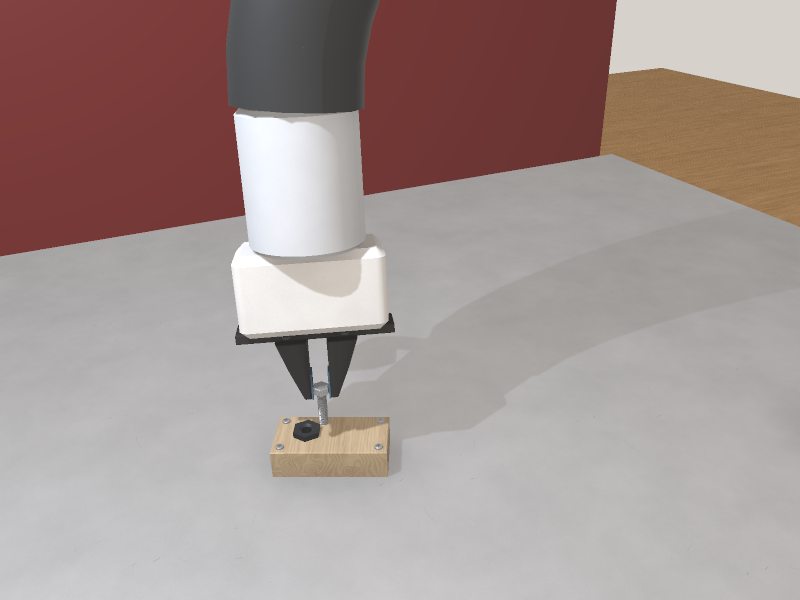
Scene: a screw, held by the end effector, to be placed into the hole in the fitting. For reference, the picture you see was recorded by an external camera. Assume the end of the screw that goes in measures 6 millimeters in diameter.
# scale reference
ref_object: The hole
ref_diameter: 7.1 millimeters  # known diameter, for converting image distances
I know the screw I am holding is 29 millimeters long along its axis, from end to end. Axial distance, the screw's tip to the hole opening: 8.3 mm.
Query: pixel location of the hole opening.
[306, 428]
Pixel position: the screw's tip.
[324, 423]
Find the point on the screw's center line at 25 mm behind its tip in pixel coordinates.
[321, 390]
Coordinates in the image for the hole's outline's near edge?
[306, 431]
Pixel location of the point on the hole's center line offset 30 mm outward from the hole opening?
[302, 390]
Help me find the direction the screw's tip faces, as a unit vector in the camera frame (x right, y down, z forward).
[0.02, 0.88, 0.47]
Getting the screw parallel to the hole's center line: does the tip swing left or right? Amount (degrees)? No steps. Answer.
0.0°
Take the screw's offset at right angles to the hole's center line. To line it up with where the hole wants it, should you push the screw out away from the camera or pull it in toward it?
Push out
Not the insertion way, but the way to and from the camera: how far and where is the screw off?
7.6 mm too close to the camera
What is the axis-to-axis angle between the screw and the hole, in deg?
0.0°
